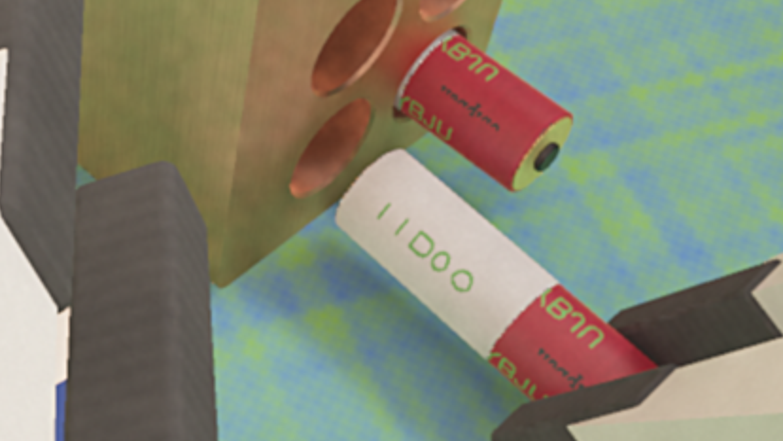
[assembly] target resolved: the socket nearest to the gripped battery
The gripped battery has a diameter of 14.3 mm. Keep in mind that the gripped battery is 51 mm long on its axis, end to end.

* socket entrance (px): [333, 148]
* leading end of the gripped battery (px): [369, 186]
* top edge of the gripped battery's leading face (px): [402, 149]
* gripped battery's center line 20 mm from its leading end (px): [473, 278]
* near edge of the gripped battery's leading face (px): [356, 177]
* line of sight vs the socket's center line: 69.1°
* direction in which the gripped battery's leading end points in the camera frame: [-0.64, -0.63, 0.44]
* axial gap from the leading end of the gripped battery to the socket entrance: 0.73 cm
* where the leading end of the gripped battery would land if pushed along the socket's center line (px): [331, 157]
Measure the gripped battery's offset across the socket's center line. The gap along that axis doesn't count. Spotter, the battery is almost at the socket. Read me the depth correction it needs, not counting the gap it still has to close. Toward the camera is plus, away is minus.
+1.6 mm
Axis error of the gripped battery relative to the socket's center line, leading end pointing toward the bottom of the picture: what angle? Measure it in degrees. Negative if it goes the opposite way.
-3.0
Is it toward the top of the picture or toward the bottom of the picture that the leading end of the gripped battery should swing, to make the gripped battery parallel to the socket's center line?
down
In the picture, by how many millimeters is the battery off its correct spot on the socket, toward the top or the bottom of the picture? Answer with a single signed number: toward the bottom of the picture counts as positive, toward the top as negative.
+1.2 mm
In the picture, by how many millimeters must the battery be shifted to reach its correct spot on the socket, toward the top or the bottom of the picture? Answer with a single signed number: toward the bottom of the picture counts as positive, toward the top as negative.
-1.2 mm
